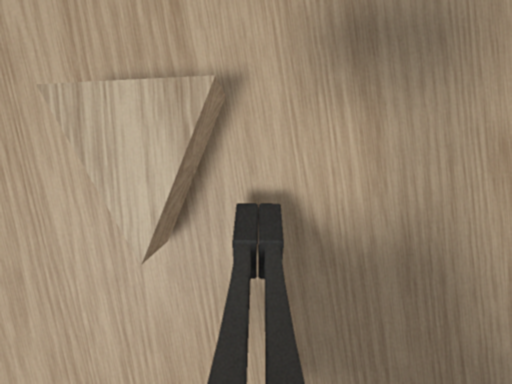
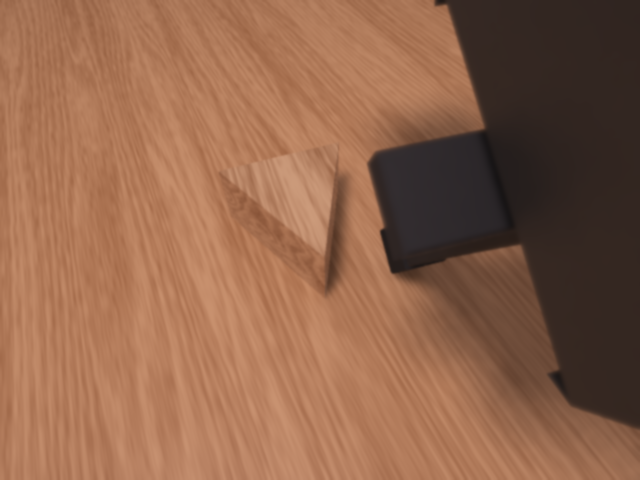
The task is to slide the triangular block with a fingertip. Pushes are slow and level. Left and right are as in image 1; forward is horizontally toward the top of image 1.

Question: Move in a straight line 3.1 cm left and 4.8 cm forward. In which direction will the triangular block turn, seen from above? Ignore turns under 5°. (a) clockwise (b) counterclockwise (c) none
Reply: b

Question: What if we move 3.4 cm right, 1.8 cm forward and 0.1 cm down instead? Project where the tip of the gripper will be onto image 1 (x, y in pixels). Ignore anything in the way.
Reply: [346, 175]

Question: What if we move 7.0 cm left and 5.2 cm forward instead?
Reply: [70, 84]

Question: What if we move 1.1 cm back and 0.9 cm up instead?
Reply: [258, 256]
